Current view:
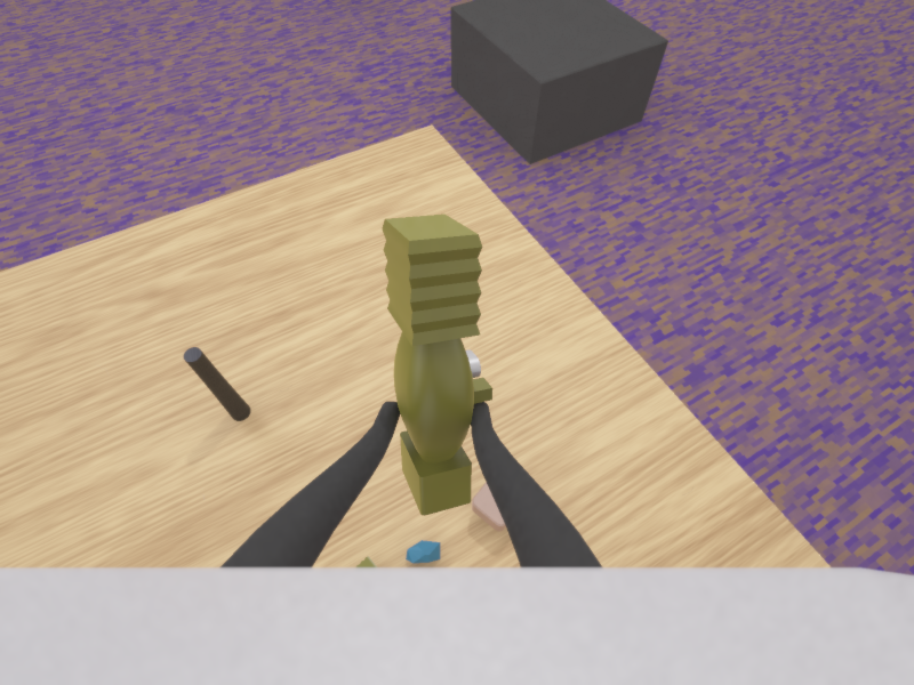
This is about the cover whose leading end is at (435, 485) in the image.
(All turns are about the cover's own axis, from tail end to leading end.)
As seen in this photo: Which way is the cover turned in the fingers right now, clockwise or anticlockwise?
Anticlockwise
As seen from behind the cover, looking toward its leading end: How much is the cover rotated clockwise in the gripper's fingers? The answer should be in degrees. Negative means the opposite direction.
-20.7
